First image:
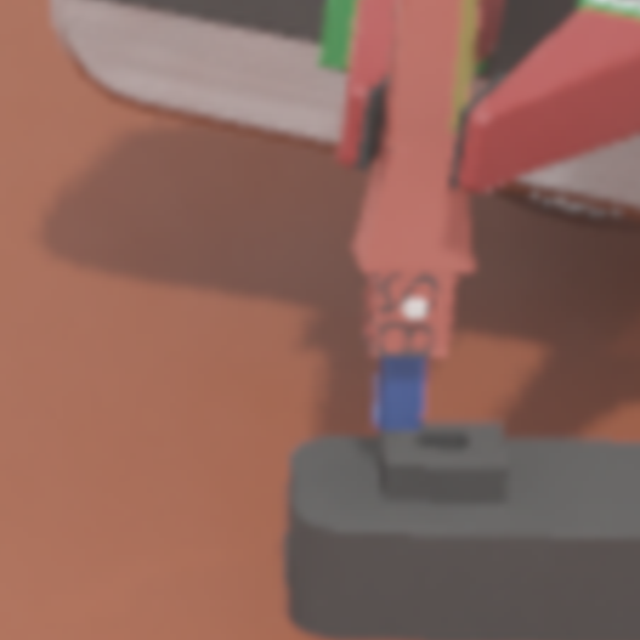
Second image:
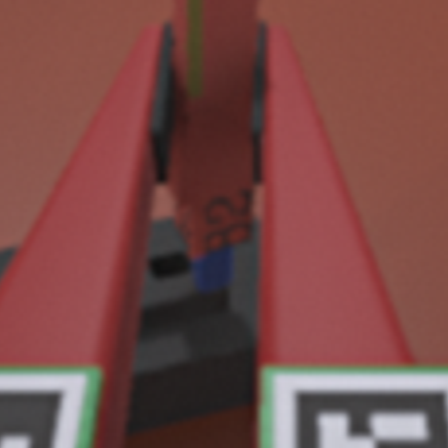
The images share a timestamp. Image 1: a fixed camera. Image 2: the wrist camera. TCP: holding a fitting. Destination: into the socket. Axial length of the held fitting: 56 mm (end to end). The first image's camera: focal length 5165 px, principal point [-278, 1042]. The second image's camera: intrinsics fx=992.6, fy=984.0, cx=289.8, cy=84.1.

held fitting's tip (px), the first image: [397, 424]
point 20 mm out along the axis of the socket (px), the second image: [170, 160]

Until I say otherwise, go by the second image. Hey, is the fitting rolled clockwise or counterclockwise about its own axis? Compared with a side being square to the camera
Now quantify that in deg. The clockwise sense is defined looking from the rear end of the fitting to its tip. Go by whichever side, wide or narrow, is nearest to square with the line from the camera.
Hard to tell from this view: somewhere between 0° and 33° counterclockwise. A closer look or another angle would help.

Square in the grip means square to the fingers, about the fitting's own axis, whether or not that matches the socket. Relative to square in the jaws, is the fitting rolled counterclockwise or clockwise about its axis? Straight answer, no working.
counterclockwise
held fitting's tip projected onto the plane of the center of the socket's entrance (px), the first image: [397, 425]
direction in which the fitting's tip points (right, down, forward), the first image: [-0.02, 0.87, 0.49]
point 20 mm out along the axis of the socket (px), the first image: [455, 276]
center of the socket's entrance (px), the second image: [170, 265]
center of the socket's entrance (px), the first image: [443, 441]
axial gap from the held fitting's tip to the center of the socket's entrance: 0 mm

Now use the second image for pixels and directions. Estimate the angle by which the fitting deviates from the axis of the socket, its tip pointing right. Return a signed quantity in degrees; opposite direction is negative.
+1

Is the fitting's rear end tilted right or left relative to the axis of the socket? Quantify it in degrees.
left, 1°
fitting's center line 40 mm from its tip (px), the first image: [428, 89]

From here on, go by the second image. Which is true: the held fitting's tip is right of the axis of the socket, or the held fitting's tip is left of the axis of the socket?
right

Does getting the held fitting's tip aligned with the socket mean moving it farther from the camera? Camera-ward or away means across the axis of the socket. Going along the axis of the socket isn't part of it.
yes

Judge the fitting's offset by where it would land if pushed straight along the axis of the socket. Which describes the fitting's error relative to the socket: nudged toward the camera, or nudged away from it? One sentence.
It's nudged toward the camera.
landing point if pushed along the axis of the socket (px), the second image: [212, 279]
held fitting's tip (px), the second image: [212, 278]
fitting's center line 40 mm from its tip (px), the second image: [215, 49]

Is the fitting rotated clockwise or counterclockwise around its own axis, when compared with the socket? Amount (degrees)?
Hard to tell from this view: somewhere between 0° and 32° counterclockwise. A closer look or another angle would help.

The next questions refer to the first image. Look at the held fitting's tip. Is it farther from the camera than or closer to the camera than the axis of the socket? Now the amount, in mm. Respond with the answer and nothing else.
farther, 4 mm

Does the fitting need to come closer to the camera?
Yes.
